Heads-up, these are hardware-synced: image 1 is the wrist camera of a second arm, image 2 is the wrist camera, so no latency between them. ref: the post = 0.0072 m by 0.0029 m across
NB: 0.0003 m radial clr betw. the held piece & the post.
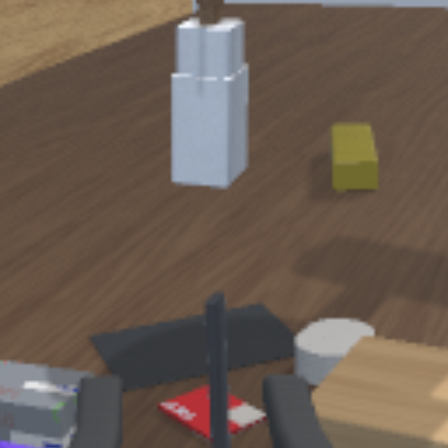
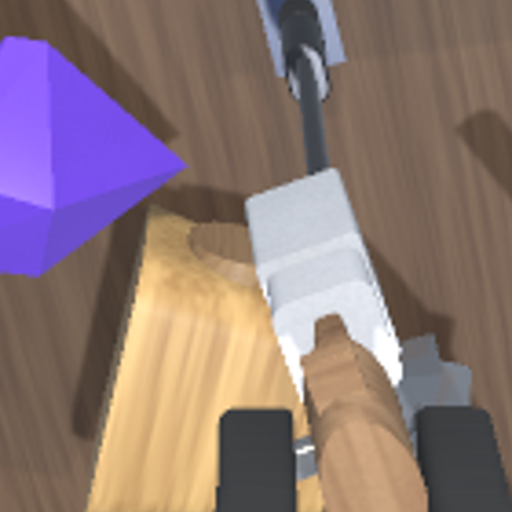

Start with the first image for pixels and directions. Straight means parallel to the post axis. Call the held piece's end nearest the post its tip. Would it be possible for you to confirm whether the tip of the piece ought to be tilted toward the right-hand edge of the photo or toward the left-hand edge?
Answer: It ought to be tilted toward the right-hand edge.
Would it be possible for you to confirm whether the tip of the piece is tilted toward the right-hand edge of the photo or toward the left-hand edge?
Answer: It is tilted toward the left-hand edge.
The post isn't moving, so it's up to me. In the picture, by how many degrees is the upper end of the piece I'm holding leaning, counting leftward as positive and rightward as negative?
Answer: -3°
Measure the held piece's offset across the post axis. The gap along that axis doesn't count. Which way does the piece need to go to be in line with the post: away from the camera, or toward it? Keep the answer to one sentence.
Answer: It needs to go toward the camera.
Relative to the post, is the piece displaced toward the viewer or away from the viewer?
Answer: Away from the viewer
